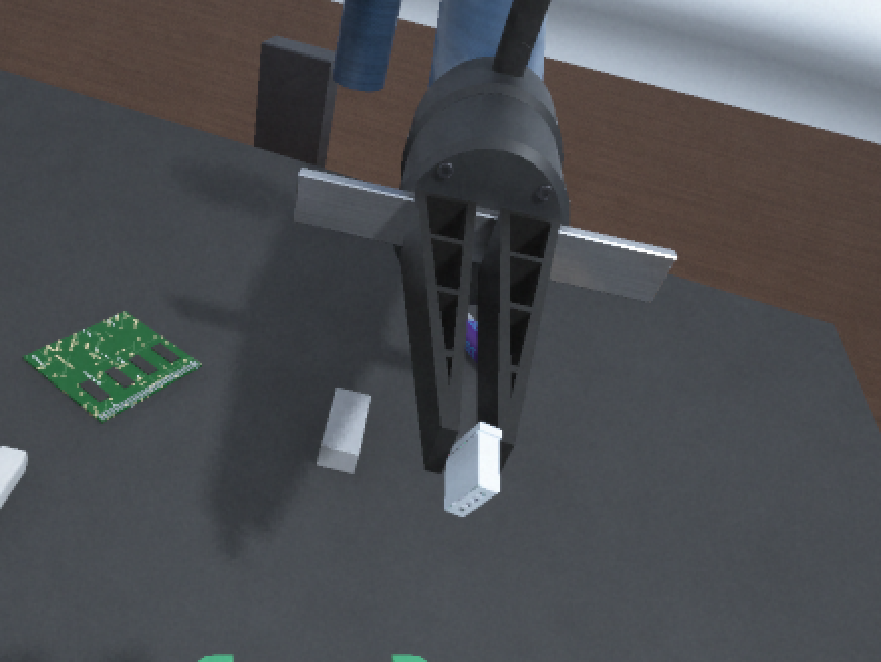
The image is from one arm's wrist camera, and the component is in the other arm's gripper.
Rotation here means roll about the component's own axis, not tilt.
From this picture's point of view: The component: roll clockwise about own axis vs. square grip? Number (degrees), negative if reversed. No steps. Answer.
17
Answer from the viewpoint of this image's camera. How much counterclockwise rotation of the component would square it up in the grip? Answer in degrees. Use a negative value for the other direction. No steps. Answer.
17
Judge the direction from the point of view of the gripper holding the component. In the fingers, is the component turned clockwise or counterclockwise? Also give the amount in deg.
17 deg counterclockwise
